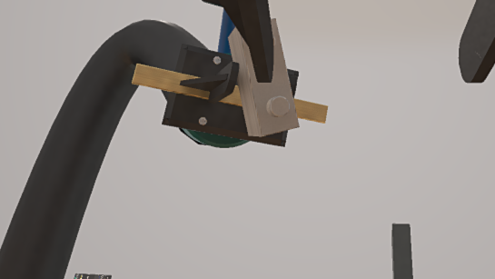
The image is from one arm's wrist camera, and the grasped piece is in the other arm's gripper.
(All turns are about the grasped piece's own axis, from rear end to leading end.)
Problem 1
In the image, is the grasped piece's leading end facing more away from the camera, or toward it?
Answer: toward
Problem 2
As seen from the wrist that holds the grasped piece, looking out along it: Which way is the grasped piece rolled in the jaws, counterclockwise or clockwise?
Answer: clockwise
